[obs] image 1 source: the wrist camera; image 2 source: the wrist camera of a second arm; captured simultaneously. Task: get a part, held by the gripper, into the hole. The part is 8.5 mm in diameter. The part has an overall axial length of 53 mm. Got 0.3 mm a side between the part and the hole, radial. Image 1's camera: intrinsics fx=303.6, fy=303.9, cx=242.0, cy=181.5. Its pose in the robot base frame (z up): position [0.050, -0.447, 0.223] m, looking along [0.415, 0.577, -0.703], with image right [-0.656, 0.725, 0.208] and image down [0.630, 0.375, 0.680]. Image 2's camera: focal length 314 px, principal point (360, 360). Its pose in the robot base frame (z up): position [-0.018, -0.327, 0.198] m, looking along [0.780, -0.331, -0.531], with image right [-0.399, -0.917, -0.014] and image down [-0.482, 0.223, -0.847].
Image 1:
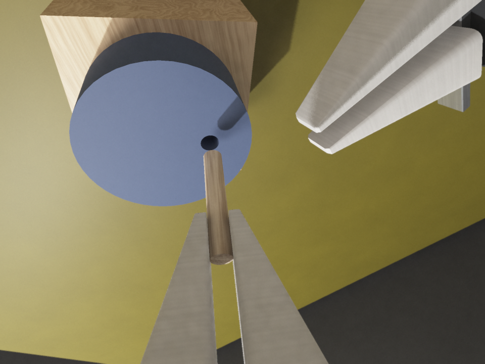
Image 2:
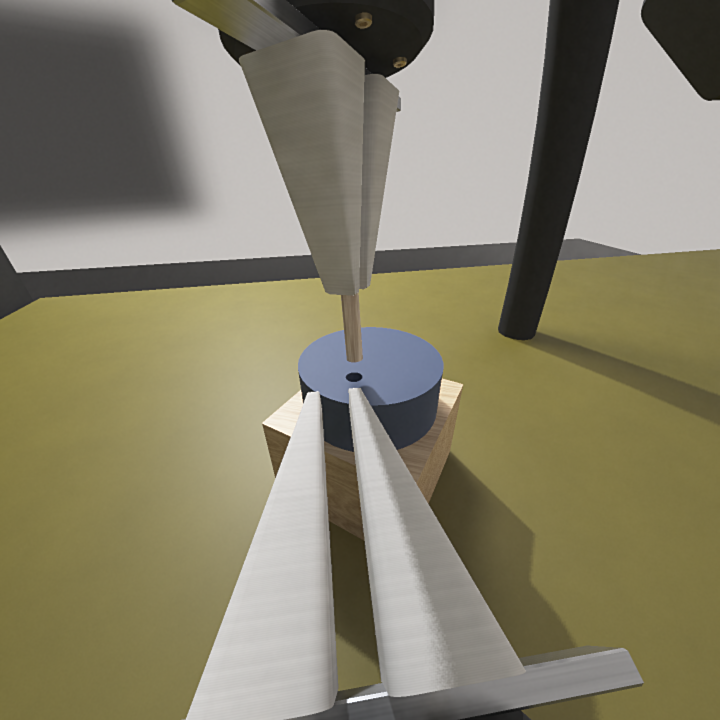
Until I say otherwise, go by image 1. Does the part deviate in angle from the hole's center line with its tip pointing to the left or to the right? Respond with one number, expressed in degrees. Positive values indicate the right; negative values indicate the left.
5
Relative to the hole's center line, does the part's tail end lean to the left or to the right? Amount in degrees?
left, 5°
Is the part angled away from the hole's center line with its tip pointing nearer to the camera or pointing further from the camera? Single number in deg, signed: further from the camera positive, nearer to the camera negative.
-5
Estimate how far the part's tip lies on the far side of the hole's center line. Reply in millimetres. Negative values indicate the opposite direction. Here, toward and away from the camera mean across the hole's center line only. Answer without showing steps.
-0.6
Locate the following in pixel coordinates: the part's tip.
(212, 156)
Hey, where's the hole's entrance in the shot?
(209, 143)
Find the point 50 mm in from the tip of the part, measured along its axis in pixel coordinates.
(221, 252)
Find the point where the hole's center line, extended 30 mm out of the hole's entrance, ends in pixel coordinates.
(219, 184)
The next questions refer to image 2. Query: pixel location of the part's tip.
(354, 358)
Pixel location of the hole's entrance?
(354, 377)
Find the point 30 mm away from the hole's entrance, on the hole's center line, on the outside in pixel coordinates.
(352, 326)
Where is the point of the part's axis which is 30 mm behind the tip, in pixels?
(350, 302)
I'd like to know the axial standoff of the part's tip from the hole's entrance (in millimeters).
11.6 mm
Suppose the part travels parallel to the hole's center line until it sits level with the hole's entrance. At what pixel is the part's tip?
(355, 377)
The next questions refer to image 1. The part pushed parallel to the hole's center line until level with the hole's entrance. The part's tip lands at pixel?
(209, 142)
